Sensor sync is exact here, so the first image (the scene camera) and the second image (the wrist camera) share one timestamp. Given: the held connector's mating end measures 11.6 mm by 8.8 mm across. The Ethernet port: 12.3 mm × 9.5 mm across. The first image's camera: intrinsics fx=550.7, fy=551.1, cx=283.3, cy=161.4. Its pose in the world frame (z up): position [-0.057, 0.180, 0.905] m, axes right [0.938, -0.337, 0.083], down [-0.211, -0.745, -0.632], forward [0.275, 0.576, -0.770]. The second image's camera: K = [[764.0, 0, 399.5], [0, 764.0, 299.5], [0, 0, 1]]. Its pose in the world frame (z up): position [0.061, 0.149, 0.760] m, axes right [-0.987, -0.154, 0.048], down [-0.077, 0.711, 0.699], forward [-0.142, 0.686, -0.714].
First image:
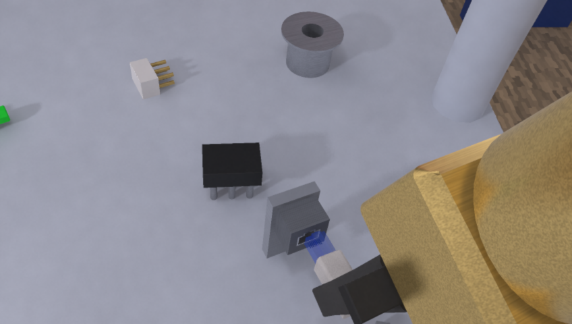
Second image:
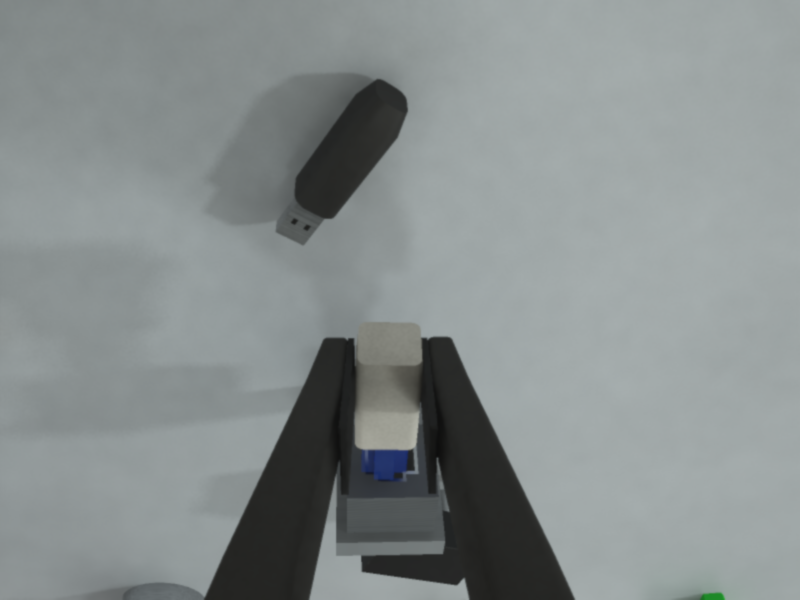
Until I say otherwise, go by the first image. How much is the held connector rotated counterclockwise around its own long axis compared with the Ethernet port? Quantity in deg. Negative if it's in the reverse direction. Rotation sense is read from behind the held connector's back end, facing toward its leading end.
-1.9
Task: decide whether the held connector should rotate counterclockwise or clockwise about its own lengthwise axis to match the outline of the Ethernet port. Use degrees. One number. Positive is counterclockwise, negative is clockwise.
1.9
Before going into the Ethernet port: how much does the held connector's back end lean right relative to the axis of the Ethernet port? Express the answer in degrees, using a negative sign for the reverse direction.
0.1
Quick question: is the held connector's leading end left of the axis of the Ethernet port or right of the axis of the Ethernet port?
right
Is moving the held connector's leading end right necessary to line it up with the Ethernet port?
no
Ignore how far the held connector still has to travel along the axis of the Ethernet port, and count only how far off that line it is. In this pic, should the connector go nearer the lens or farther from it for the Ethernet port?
Farther
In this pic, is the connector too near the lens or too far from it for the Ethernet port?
Too near
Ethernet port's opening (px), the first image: (308, 237)
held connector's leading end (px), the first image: (313, 237)
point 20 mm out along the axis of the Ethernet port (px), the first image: (325, 267)
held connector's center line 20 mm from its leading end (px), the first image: (331, 267)
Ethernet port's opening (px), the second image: (391, 459)
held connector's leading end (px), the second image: (383, 462)
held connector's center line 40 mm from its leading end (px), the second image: (388, 361)
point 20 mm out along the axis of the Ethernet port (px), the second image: (394, 414)
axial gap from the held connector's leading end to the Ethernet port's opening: 2.0 mm
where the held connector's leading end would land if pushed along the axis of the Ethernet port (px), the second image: (383, 466)
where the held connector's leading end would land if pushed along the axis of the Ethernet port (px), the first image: (312, 234)
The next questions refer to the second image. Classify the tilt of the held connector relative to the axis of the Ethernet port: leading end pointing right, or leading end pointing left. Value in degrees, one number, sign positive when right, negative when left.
0.3
